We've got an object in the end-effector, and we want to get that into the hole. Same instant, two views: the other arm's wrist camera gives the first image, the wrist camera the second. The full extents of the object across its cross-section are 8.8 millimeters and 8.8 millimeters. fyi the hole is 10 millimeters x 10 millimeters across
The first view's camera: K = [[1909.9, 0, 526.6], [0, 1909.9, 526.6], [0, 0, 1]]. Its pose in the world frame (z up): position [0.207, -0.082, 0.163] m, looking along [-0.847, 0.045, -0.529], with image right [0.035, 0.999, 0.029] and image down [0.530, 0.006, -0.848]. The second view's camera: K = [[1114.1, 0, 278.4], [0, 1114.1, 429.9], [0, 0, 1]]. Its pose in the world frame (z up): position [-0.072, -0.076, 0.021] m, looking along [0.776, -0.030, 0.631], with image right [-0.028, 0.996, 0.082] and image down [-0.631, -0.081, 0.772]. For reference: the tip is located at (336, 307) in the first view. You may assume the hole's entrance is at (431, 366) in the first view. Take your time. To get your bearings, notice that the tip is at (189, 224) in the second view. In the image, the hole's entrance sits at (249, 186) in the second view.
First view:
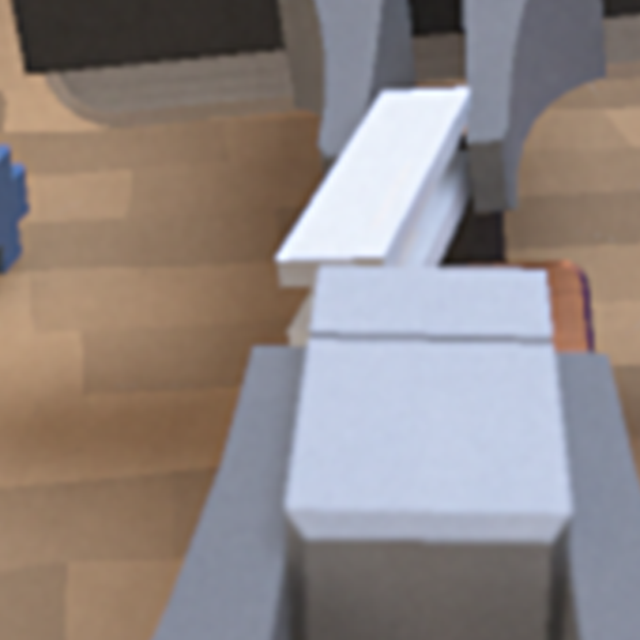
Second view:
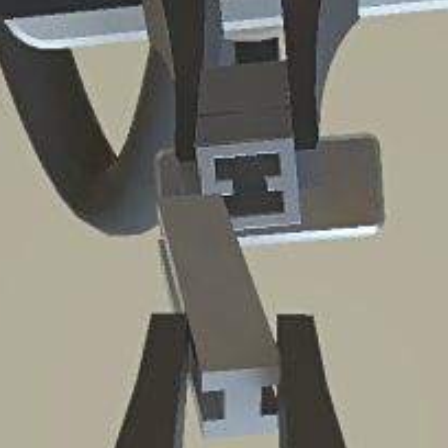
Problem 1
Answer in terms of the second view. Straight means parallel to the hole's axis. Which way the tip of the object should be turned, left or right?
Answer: It should be turned to the right.
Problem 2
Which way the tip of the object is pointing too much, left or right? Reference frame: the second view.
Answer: It points too much to the left.
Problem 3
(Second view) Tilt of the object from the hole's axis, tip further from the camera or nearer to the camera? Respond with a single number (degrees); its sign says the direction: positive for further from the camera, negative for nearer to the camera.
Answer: 1
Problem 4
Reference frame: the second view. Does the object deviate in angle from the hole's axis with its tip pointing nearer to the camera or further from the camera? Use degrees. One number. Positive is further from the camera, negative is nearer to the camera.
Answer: 1
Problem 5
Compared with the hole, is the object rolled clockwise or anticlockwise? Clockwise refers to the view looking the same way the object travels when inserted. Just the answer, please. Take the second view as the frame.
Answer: clockwise
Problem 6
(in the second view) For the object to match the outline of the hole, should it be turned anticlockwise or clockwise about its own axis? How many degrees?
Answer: anticlockwise, 7°
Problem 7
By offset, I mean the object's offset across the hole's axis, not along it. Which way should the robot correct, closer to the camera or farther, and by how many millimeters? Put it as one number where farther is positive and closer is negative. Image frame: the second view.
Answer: +5 mm
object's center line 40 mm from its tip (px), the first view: (426, 141)
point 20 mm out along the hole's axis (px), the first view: (433, 253)
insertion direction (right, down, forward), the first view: [0.04, 0.52, -0.86]
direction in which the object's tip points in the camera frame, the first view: [-0.14, 0.51, -0.85]
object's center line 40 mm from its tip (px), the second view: (239, 390)
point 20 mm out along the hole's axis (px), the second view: (250, 248)
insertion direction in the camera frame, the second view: [-0.03, -0.62, 0.79]
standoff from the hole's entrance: 23 mm
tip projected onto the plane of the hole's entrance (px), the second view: (194, 153)
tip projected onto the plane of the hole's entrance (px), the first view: (320, 443)
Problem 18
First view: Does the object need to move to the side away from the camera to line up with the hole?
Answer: No
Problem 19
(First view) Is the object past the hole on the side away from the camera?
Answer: Yes
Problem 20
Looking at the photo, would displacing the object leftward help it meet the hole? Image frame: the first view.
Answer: No
